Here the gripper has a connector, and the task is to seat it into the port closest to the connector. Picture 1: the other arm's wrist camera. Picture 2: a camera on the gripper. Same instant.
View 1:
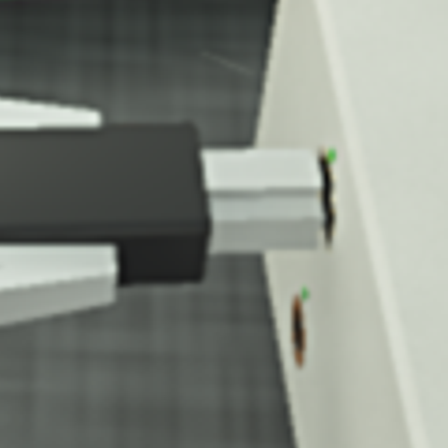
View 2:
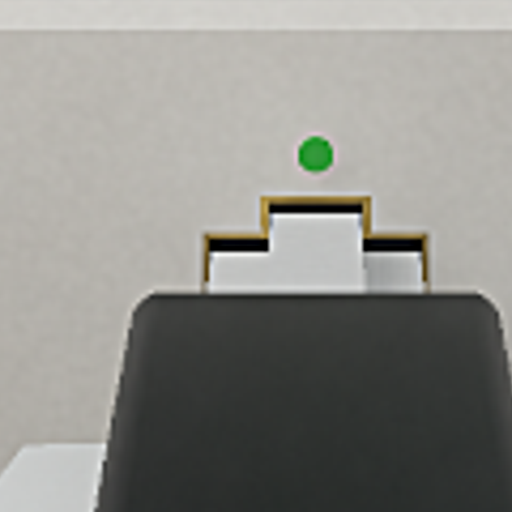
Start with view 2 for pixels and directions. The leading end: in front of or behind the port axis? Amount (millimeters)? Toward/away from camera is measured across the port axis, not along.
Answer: 0.0 mm
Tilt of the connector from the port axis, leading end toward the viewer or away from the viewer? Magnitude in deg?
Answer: 0°
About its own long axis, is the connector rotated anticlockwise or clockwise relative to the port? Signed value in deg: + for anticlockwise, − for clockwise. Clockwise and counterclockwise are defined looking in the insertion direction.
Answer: 0
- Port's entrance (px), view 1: (325, 198)
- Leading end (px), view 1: (314, 198)
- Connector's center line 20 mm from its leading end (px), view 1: (162, 203)
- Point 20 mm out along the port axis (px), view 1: (173, 202)
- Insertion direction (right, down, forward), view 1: [0.99, -0.02, 0.15]
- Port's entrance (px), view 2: (315, 297)
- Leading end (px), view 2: (315, 305)
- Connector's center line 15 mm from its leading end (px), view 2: (315, 405)
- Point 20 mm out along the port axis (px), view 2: (315, 432)
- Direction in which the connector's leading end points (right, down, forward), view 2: [0.00, -0.27, 0.96]
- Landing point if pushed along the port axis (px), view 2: (315, 297)
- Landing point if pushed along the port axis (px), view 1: (325, 198)
